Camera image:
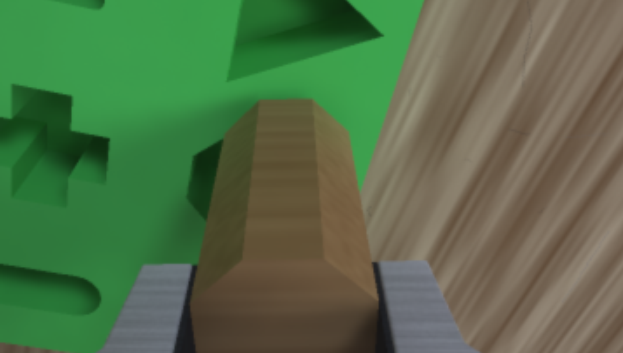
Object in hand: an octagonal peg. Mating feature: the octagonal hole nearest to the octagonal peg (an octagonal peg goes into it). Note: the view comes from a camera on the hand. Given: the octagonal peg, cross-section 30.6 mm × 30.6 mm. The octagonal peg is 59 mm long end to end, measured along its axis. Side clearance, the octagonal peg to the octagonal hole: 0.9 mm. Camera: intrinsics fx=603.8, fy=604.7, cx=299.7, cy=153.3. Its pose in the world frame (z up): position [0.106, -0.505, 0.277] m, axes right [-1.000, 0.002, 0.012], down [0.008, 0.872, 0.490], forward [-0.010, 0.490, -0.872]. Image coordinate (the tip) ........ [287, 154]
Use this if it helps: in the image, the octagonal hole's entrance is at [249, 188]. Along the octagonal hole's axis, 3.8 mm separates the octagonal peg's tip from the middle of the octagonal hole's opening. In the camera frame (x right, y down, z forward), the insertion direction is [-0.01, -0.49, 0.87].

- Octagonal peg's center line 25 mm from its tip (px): [286, 212]
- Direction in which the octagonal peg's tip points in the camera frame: [-0.01, -0.50, 0.87]
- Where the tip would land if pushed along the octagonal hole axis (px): [287, 147]
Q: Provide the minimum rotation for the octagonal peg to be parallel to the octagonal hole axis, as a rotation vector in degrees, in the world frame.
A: [0, 0, 0]
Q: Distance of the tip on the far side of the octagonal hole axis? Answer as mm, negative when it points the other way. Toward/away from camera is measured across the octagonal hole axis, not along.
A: -13.4
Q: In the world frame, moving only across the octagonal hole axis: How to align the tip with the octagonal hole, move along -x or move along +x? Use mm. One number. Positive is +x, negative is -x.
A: 10.2
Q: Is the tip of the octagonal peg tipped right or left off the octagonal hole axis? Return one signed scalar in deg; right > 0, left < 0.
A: 0
